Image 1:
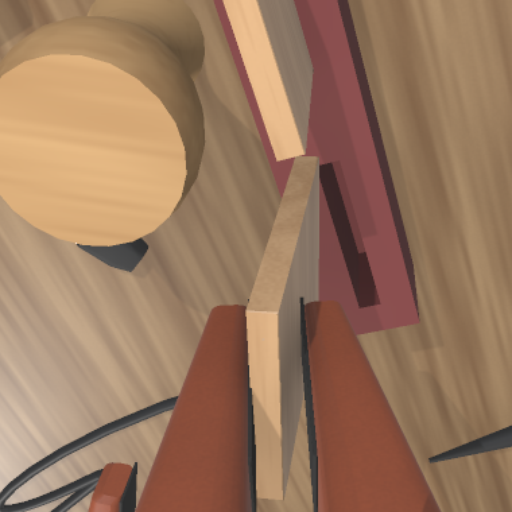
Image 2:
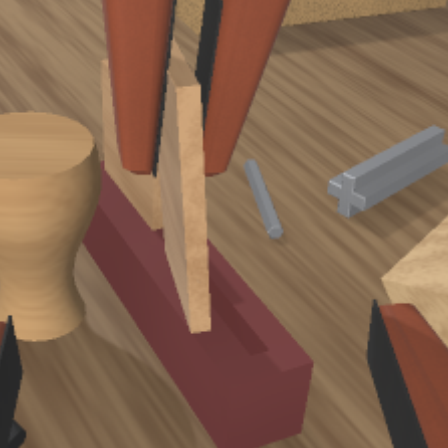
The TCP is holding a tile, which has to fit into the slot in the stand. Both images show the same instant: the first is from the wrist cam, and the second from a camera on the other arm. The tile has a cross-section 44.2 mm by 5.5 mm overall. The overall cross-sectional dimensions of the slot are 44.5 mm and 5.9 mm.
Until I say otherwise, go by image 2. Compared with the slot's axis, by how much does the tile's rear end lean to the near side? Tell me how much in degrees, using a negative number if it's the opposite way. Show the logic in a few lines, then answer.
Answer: Tip at [186, 288]
50 mm back along its center line: [176, 124]
If it were straight, that would be at [193, 130]
The difference has a component of 5.6 px to the far side
At about 1.82 px/mm, that's 5.6 / 1.82 = 3.1 mm
Its rear end leans asin(3.1 / 50) = 4° that way, so its tip points to the near side
Answer: -4
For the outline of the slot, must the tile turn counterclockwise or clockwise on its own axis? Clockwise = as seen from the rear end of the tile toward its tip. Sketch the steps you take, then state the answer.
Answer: Across its tip, its midline runs from [177, 289] to [195, 287]
Matched to the slot, that would run from [177, 291] to [195, 286]
So it's rolled about 15° clockwise
Answer: Counterclockwise
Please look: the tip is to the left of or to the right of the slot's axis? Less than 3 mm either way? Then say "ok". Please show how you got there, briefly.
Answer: Tip at [186, 288], slot at [223, 306]
Gap along the axis ≈ 5.3 mm
Pushed straight in, it lands at [185, 302]
Its miss has a component of 37.4 px left
Scale that way ≈ 3.4 px/mm
Offset = 37.4 / 3.4 = 11.0 mm
Answer: Left
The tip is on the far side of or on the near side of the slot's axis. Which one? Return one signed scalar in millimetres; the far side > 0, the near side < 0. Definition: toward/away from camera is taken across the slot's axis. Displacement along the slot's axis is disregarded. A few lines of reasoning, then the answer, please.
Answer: Image 2: tip at [186, 288], slot at [223, 306]
Image 1: tip at [308, 239], slot at [350, 239]
Let g be the gap along the axis, d the offset away from image 2's camera, and s the offset to the right in image 2
s ≈ -11.0 mm
In image 2 it looks 4.4 mm out along the axis: 0.79 g + 0.62 d + 0.02 s = 4.4
In image 1 it looks 0.0 mm out along the axis: 0.54 g - 0.82 d + 0.21 s = 0.0
Solving: g = 5.3 mm, d = 0.7 mm
Answer: +0.7
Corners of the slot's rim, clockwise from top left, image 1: [315, 166], [339, 160], [380, 304], [359, 308]
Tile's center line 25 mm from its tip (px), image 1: [295, 291]
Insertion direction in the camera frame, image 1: [0.08, -0.62, 0.78]
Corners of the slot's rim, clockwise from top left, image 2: [181, 267], [199, 263], [269, 350], [250, 355]
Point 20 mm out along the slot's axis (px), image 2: [227, 250]
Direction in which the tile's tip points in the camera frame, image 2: [0.06, 0.80, 0.59]
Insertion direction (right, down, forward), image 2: [-0.03, 0.76, 0.65]
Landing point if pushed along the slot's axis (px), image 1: [308, 228]
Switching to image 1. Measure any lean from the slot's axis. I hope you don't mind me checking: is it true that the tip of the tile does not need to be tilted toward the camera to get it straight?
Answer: No
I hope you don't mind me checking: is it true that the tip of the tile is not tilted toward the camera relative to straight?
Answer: Yes
